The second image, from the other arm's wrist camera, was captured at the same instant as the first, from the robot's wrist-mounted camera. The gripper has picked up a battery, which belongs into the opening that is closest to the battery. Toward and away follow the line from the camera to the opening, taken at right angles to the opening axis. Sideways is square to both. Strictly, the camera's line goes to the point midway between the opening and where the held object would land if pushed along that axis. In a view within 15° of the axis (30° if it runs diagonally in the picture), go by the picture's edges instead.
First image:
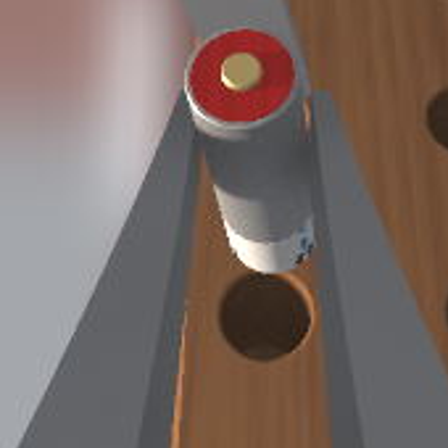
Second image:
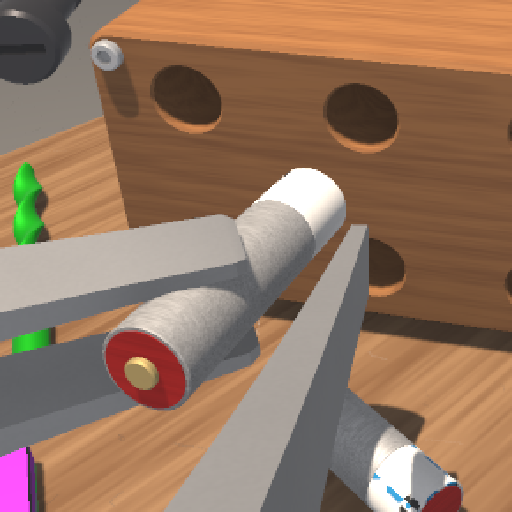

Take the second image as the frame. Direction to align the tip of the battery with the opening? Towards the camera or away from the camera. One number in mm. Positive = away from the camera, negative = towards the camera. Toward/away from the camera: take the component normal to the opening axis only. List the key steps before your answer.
The second image: tip at (312, 201), opening at (361, 118)
The first image: tip at (273, 229), opening at (265, 313)
Let g be the gap along the axis, d the offset away from the second image's camera, and s the offset to the right in the second image
s ≈ 0.7 mm
In the second image it looks 17.9 mm out along the axis: 0.58 g + 0.82 d = 17.9
In the first image it looks 12.5 mm out along the axis: 0.4 g - 0.45 d + 0.8 s = 12.5
Solving: g = 30.3 mm, d = 0.4 mm
Answer: -0.4

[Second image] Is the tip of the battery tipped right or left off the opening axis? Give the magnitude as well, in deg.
8° right

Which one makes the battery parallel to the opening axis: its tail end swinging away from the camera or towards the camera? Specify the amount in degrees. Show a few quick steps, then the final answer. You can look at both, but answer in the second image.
If it were straight, the battery would be seen about 41° from end-on
It's seen about 40° from end-on
Its tail end leans 41 - 40 = 1° towards the camera, so its tip points away from the camera
Answer: 1° away

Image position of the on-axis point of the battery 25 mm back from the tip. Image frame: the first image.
(260, 161)

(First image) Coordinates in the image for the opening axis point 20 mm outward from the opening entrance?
(267, 261)

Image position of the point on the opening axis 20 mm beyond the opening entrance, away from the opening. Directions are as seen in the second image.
(329, 168)

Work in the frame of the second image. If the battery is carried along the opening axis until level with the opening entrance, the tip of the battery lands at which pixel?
(362, 122)

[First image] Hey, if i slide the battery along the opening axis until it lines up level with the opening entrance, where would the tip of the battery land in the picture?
(270, 311)
